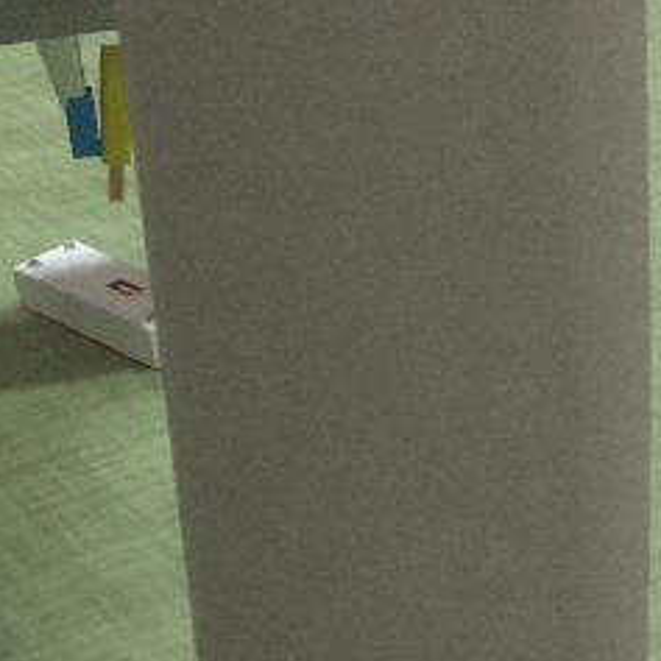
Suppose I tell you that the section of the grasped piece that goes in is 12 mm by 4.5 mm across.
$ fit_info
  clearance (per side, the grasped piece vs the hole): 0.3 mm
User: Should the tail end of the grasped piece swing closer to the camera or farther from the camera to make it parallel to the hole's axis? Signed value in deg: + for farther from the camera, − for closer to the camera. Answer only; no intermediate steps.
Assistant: -7.9
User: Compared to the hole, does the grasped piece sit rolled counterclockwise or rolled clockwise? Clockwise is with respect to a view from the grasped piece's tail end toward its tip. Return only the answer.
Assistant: clockwise
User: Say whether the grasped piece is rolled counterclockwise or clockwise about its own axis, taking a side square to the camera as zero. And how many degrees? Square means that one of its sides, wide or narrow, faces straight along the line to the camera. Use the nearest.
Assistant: Hard to tell from this view: probably between 26.0° clockwise and 9.0° counterclockwise. A closer look or another angle would help.
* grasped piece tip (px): (115, 198)
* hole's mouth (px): (125, 287)
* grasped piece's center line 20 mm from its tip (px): (115, 135)
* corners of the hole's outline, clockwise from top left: (107, 285), (120, 280), (142, 290), (130, 295)
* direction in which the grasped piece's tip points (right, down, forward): [-0.03, 0.92, 0.39]
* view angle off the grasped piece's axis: 76.7°
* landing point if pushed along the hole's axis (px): (130, 279)
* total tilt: 13.0°
